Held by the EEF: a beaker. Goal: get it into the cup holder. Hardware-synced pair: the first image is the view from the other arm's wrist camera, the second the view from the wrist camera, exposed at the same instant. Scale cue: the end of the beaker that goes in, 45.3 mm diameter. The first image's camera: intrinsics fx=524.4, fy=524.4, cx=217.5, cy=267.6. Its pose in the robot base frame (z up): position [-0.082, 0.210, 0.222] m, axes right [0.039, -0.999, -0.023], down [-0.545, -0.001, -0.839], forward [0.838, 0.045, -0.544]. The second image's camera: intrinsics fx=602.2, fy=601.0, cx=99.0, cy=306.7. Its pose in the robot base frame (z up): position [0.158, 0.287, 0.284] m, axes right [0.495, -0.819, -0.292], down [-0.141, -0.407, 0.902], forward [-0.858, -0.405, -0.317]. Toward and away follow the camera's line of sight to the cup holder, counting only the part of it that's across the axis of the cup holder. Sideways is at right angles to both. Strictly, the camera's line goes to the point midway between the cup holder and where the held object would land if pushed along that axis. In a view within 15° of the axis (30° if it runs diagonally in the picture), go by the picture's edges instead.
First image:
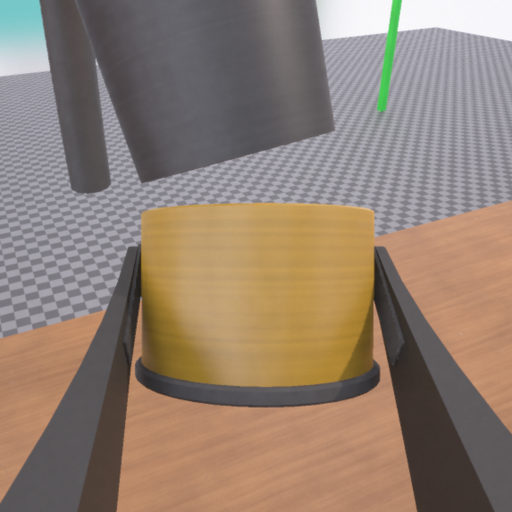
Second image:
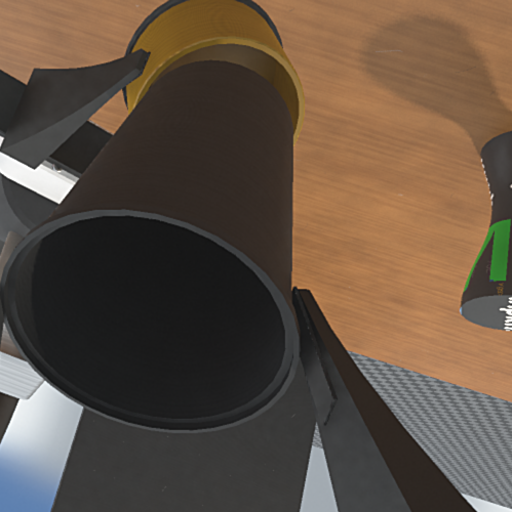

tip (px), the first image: (236, 157)
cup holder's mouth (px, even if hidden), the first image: (255, 213)
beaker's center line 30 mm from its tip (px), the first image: (202, 22)
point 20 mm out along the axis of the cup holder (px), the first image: (256, 126)
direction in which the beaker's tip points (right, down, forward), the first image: [0.26, 0.95, 0.19]
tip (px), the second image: (210, 140)
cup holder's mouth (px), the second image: (216, 125)
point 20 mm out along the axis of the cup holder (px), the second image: (227, 160)
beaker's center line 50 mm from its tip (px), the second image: (173, 243)
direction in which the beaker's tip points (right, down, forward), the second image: [0.30, -0.66, 0.69]
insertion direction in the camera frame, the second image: [-0.01, -0.70, 0.72]
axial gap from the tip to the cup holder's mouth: 12.8 mm
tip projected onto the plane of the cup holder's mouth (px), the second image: (204, 119)
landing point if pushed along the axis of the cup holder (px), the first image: (236, 213)

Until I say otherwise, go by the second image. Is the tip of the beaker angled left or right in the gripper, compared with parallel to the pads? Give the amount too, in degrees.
right, 18 degrees

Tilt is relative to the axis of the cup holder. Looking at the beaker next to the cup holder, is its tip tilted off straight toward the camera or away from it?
Its tip is tilted off away from the camera.

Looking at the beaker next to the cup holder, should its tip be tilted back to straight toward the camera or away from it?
Its tip should be tilted back toward the camera.

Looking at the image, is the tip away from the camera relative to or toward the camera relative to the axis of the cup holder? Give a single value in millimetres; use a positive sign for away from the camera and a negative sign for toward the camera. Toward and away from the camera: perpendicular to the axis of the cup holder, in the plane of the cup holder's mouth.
-3.5

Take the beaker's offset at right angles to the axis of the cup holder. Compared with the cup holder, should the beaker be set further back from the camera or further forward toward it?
Further back

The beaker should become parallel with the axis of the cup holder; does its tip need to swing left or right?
left

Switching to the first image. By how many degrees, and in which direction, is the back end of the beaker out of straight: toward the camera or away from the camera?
10°, toward the camera

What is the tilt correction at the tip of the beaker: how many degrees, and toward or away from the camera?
10° toward the camera
